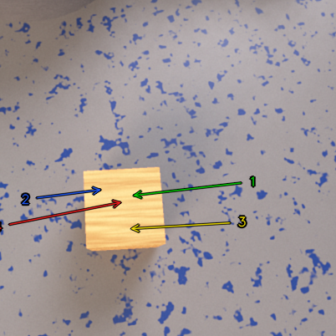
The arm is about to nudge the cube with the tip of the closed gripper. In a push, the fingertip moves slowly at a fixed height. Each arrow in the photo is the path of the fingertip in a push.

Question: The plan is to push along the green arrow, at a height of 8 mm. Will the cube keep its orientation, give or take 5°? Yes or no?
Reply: No
